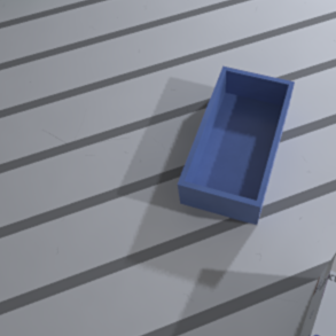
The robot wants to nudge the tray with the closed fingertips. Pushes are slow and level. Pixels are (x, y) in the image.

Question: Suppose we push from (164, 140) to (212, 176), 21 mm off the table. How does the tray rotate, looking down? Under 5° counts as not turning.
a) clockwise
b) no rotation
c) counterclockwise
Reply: c
